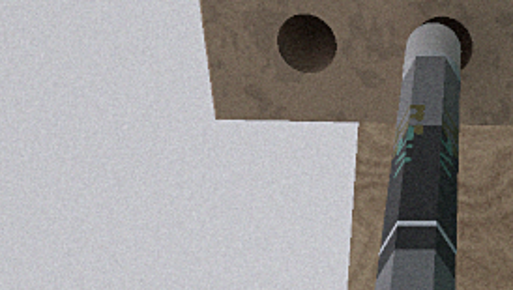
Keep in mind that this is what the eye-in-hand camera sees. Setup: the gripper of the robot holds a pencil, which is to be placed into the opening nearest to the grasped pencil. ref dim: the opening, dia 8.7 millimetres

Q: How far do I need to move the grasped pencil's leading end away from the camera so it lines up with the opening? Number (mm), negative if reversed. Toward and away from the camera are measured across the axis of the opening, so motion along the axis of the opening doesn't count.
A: 0
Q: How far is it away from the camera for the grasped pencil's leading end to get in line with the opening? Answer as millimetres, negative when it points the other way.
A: 0
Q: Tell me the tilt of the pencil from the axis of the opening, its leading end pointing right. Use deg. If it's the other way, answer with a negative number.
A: -3
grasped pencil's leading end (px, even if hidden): [433, 48]
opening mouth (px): [442, 46]
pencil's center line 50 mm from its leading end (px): [421, 202]
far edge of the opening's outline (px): [436, 75]
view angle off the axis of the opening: 19 degrees
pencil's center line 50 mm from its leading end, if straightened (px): [400, 201]
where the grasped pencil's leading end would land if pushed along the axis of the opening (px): [433, 47]
